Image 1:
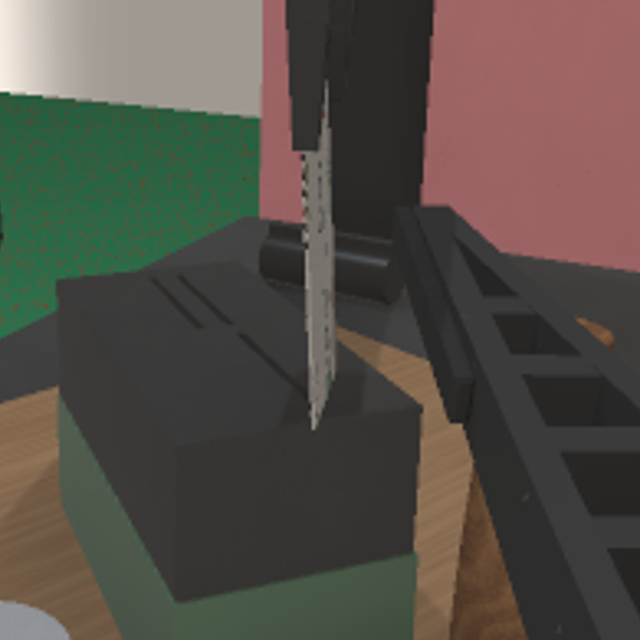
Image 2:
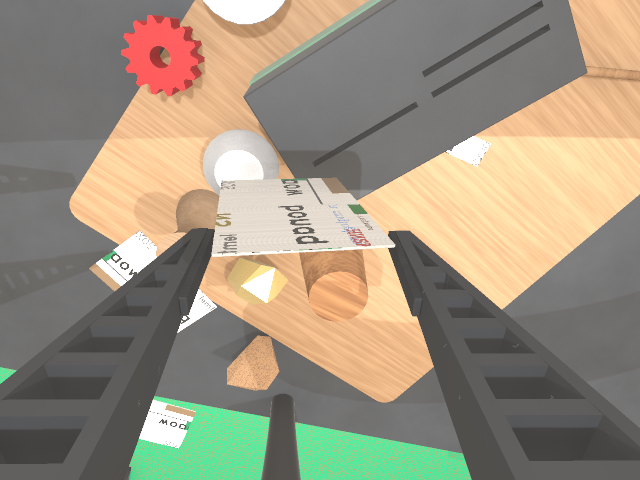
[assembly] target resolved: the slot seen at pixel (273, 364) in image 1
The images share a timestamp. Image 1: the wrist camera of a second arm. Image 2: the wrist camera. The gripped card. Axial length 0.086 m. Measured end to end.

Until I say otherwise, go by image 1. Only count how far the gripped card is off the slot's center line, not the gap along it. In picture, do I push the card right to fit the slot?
No

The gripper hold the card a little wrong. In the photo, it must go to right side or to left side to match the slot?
Left side

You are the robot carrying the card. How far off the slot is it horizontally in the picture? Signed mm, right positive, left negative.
+14.6 mm

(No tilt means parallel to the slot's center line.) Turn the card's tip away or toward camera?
away

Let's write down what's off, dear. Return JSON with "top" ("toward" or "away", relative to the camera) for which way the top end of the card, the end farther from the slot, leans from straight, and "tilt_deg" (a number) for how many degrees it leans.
{"top": "away", "tilt_deg": 7}

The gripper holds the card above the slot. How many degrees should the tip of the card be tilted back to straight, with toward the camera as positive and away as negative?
-7°

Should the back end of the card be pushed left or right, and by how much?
Right, 4°

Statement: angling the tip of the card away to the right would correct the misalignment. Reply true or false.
false

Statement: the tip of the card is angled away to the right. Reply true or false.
true

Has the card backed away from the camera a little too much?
No

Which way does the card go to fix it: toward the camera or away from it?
Away from the camera, 41.6 mm.

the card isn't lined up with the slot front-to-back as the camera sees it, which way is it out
forward, toward the camera
